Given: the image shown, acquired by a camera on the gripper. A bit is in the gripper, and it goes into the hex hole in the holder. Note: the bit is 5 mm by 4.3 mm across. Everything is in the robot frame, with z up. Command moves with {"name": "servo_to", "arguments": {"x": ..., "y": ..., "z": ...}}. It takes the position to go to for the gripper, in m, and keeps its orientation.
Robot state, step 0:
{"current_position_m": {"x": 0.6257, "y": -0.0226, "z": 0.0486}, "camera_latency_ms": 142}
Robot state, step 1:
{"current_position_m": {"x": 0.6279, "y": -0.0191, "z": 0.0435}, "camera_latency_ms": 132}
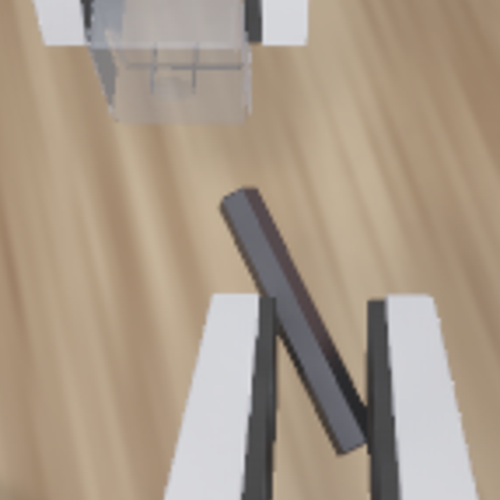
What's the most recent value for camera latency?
132 ms
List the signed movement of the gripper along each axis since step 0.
{"x": 0.0022, "y": 0.0035, "z": -0.0051}
